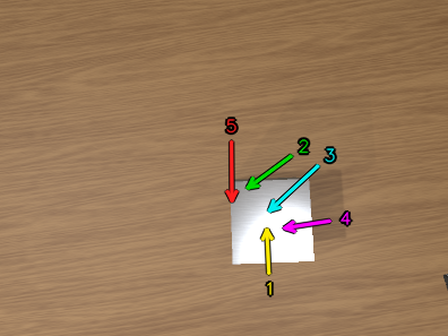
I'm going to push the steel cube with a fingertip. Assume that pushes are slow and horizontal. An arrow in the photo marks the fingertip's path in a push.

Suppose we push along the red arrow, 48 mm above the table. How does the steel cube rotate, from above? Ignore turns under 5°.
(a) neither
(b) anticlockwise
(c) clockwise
b
